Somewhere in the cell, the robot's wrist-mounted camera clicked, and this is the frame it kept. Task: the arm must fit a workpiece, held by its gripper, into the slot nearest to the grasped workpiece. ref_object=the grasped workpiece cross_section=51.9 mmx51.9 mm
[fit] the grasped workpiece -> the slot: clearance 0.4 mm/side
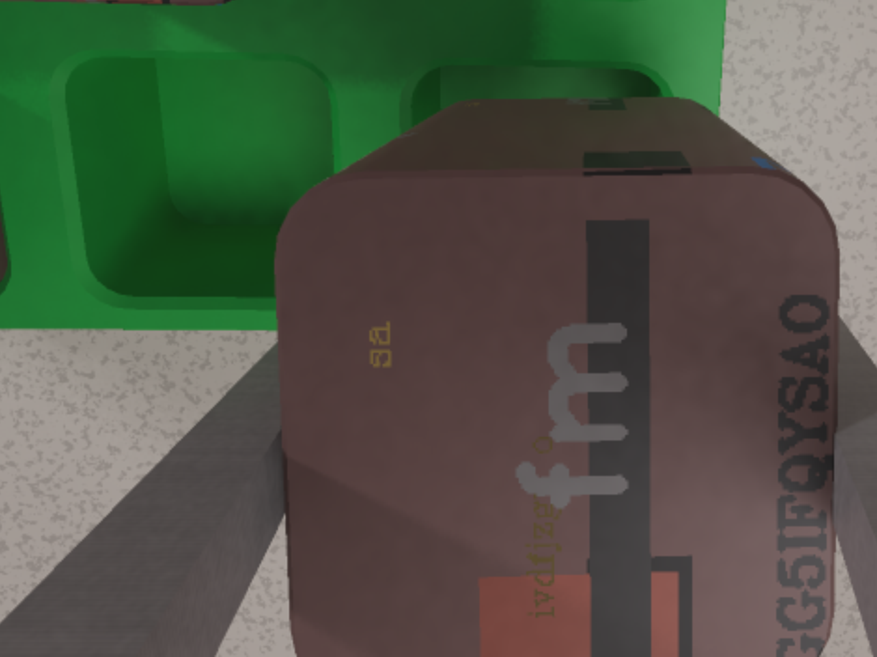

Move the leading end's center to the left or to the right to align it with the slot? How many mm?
left, 8.1 mm
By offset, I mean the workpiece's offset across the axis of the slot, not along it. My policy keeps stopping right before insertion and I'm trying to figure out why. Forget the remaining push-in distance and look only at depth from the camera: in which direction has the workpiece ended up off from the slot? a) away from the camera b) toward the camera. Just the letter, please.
b
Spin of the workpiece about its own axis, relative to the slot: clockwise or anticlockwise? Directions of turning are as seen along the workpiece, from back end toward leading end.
anticlockwise
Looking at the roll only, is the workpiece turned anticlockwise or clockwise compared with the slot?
anticlockwise
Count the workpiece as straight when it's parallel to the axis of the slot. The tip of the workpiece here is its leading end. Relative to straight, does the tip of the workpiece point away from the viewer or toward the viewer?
away
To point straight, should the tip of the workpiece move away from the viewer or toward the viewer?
toward
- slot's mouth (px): [538, 190]
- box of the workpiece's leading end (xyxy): [428, 99, 719, 385]
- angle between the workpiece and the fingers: 10°
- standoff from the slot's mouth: 30.8 mm
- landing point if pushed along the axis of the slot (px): [577, 182]
